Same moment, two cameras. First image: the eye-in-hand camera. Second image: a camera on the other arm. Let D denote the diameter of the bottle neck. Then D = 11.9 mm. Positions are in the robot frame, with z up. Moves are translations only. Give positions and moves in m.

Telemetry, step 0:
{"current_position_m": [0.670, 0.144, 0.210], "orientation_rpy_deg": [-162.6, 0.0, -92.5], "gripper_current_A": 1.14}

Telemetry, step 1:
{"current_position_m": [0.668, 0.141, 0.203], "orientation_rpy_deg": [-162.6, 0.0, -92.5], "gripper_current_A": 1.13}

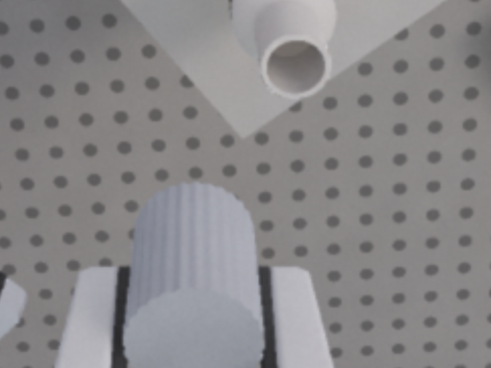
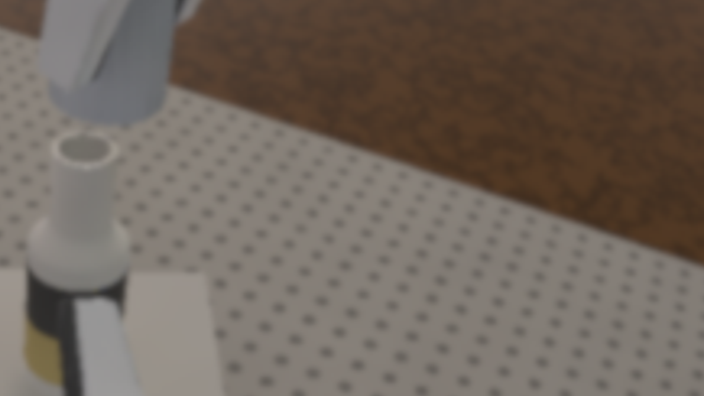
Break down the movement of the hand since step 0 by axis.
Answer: [-0.002, -0.003, -0.007]
